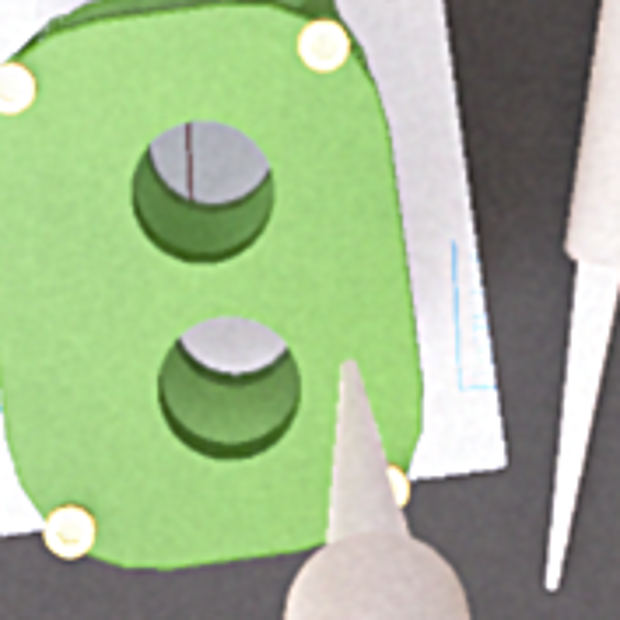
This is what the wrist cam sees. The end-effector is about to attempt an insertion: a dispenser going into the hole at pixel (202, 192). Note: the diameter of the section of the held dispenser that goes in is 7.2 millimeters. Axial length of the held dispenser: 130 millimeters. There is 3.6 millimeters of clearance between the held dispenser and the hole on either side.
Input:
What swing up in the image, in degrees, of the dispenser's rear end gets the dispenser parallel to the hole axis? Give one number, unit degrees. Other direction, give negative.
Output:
3
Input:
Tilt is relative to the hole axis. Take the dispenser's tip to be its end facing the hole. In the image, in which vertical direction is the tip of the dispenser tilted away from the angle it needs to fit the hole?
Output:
Up
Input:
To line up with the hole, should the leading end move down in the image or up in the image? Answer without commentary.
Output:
up
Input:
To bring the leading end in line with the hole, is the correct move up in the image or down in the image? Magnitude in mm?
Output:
up, 11 mm
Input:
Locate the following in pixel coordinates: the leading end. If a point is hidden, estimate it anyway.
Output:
[349, 367]
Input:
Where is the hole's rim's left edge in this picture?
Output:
[130, 192]
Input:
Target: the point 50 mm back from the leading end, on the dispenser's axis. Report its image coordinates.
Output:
[374, 594]
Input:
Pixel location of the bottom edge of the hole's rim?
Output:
[202, 264]
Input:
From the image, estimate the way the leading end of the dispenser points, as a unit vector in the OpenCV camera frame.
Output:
[0.00, -0.06, 1.00]
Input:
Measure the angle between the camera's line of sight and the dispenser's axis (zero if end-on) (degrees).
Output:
17°
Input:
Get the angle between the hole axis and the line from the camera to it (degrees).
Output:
10°
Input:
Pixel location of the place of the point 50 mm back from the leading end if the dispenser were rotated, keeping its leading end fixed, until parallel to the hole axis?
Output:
[374, 551]
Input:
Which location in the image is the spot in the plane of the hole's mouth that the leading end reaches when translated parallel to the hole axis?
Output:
[341, 306]
